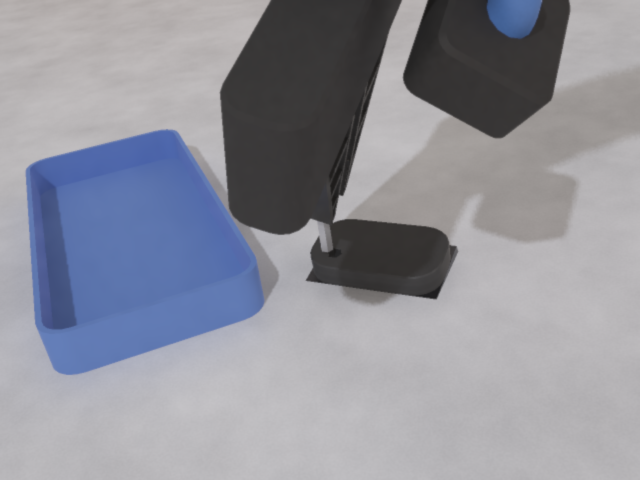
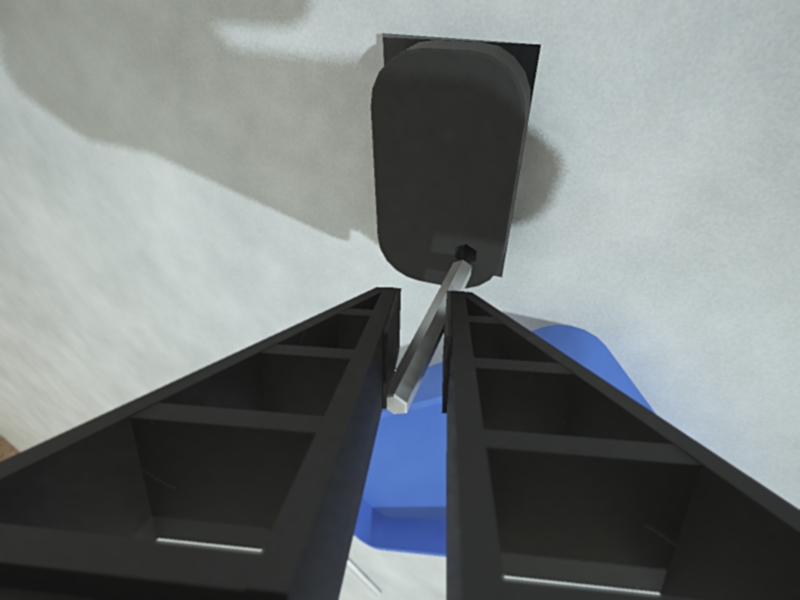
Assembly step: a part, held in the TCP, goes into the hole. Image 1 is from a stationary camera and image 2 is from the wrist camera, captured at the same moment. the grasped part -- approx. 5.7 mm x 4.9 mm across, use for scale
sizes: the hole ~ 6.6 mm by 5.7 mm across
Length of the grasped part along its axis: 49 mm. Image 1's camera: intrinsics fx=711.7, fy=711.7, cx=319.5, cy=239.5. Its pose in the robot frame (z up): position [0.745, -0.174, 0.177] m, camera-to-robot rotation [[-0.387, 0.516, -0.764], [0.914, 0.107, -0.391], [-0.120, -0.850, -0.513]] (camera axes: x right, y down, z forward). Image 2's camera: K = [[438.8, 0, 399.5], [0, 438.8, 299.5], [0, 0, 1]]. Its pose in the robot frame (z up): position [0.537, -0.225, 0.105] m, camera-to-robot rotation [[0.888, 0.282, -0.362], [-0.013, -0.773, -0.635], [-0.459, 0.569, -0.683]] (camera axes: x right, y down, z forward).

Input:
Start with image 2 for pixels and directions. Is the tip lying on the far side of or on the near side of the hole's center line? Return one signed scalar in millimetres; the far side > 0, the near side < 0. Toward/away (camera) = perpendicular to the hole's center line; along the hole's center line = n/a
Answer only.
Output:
3.2
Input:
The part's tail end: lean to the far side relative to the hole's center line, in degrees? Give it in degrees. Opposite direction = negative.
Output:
-1
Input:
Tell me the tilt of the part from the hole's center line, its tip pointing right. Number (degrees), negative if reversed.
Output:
2
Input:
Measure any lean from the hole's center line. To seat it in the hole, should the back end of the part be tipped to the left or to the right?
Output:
right
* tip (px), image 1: [327, 248]
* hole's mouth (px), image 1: [334, 252]
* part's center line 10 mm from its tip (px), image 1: [324, 230]
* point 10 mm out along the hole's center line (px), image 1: [331, 235]
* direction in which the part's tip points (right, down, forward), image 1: [0.13, 0.79, 0.60]
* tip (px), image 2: [462, 268]
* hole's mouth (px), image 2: [465, 254]
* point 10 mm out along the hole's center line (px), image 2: [455, 276]
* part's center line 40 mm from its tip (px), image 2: [410, 371]
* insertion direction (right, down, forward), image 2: [0.33, -0.60, 0.73]
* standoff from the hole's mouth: 1.7 mm
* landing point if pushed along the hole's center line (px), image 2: [463, 264]
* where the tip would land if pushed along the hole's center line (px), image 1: [327, 251]
